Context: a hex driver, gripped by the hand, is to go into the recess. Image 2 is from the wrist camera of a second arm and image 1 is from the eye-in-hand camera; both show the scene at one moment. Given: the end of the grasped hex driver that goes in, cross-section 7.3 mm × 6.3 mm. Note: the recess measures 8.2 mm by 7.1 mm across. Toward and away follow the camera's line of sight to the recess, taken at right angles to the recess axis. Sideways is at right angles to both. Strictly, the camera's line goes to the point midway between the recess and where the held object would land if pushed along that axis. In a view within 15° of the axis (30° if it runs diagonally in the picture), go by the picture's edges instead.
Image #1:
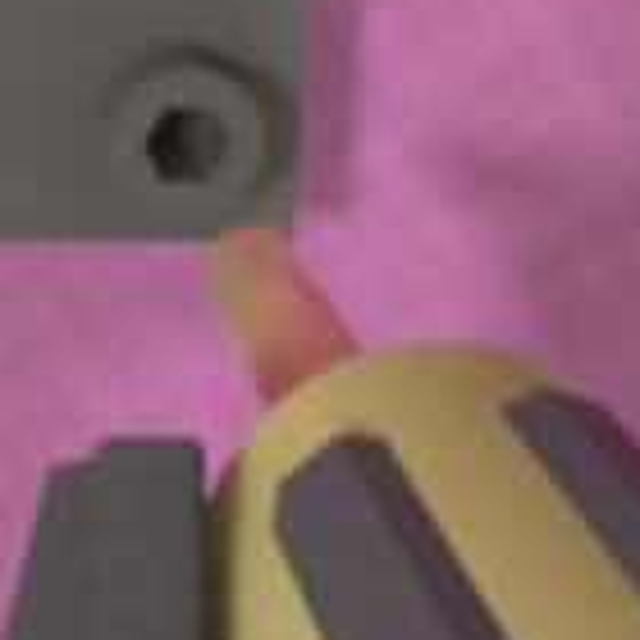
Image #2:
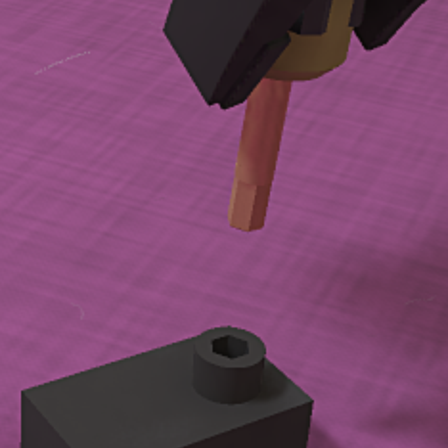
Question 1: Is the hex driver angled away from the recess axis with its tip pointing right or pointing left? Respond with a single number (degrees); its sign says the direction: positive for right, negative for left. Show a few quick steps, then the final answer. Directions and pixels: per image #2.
Tip at (244, 224)
20 mm back along its center line: (263, 126)
If it were straight, that would be at (255, 127)
The difference has a component of 7.3 px right
At about 5.63 px/mm, that's 7.3 / 5.63 = 1.3 mm
Its rear end leans asin(1.3 / 20) = 4° that way, so its tip points left
So: -4
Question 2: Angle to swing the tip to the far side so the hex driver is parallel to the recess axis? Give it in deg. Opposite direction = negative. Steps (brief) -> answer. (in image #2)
If it were straight, the hex driver would be seen about 60° from end-on
It's seen about 62° from end-on
Its rear end leans 62 - 60 = 2° to the far side, so its tip points to the near side
So: +2
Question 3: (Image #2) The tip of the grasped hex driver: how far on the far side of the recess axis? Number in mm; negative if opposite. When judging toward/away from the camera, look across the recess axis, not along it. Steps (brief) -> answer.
Image #2: tip at (244, 224), recess at (230, 346)
Image #1: tip at (248, 265), recess at (187, 145)
Let g be the gap along the axis, d the offset away from image #2's camera, and s the offset to the right in image #2
s ≈ 0.1 mm
In image #2 it looks 22.9 mm out along the axis: 0.82 g + 0.57 d = 22.9
In image #1 it looks 0.8 mm across the axis (right is positive): 0.89 d + 0.46 s = 0.8
Solving: g = 27.3 mm, d = 0.8 mm
So: +0.8
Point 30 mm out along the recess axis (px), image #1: (245, 289)
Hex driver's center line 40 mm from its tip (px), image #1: (444, 605)
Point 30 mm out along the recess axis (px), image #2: (245, 213)
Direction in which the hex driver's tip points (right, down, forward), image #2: [-0.12, 0.86, 0.49]
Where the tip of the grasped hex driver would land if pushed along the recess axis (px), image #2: (231, 344)
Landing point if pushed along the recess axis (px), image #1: (194, 138)
